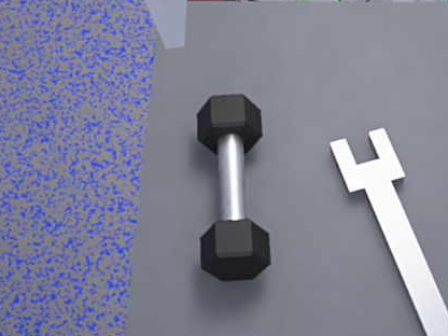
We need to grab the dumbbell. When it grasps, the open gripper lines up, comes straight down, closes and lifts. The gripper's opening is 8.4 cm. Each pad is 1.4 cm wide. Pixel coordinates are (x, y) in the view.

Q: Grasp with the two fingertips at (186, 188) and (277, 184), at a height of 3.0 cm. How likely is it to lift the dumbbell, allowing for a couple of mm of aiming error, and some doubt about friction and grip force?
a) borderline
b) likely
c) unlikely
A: a
